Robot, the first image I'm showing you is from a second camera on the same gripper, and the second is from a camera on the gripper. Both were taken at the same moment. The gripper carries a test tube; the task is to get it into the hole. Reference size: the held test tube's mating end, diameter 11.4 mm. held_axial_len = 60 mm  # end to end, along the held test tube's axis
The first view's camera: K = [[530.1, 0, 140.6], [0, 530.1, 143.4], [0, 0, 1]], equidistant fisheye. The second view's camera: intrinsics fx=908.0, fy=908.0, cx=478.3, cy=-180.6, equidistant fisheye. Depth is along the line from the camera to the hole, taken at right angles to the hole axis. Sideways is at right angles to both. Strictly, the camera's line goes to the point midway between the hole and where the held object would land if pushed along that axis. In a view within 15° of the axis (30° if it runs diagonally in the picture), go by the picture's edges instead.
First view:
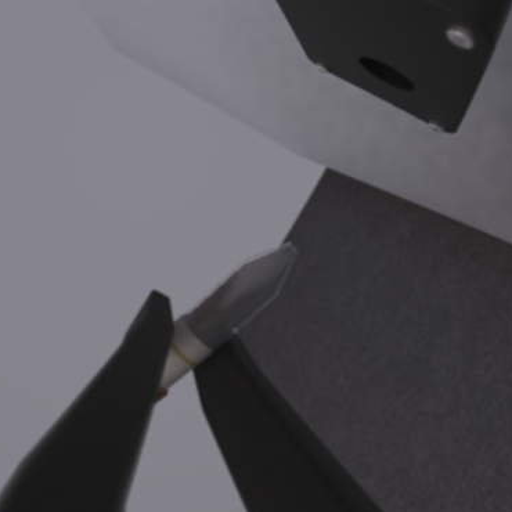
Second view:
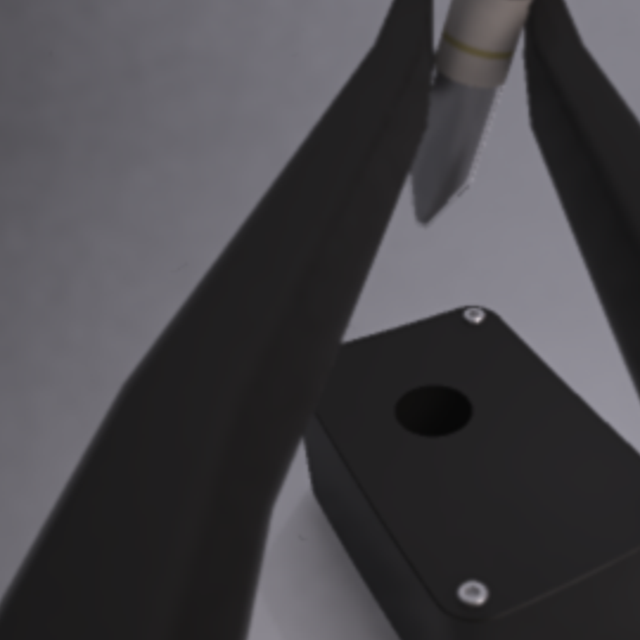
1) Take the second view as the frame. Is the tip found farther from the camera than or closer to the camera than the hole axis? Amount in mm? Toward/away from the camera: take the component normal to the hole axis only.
0 mm
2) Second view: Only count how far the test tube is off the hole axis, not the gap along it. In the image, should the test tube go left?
No
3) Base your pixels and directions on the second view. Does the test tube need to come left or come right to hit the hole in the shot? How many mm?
Right, 1 mm
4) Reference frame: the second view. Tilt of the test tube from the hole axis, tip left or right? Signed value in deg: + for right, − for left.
-16
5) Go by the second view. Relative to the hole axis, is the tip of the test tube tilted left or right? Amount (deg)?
left, 16°
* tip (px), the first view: (293, 246)
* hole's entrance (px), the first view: (386, 74)
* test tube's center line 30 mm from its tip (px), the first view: (198, 333)
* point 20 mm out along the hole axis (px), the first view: (346, 150)
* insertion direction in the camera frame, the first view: [0.49, -0.87, -0.08]
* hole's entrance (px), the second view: (433, 410)
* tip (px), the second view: (421, 223)
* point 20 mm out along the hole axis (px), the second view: (430, 334)
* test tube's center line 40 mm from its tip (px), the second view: (488, 9)
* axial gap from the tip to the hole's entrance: 45 mm
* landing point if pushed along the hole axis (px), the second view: (429, 409)
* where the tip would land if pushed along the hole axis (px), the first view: (388, 76)
